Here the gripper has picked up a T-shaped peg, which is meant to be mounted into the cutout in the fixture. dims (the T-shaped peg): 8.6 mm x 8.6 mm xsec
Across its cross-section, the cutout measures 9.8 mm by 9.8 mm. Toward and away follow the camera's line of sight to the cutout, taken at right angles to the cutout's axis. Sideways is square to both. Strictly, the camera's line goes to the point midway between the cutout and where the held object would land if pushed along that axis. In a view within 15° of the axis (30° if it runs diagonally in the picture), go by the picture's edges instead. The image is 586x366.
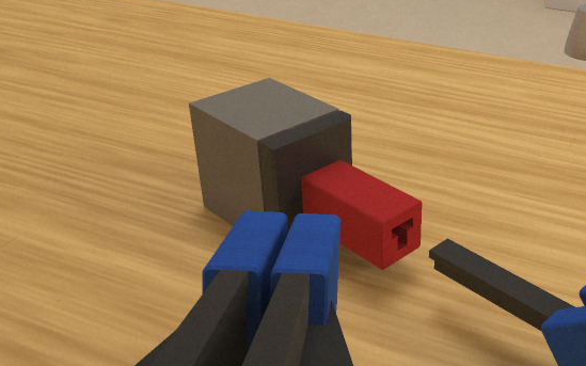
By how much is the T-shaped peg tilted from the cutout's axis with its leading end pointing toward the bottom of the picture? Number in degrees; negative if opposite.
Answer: 0.0

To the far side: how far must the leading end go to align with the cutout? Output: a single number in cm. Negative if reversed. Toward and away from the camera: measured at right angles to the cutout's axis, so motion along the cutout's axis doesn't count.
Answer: 0.00

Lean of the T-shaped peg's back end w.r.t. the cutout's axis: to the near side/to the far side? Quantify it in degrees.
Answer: 0.0°

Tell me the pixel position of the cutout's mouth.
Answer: (402, 235)

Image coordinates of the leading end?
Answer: (437, 255)

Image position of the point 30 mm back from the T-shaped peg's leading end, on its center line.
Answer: (518, 300)

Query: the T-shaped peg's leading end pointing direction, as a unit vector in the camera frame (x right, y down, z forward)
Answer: [-0.74, -0.34, 0.58]

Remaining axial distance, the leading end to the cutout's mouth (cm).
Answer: 1.50 cm

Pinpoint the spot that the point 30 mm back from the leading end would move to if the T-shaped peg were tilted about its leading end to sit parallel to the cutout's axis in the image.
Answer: (518, 300)

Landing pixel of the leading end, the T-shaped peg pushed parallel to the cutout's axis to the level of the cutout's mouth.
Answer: (402, 235)

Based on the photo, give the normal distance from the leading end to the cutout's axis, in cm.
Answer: 0.00 cm
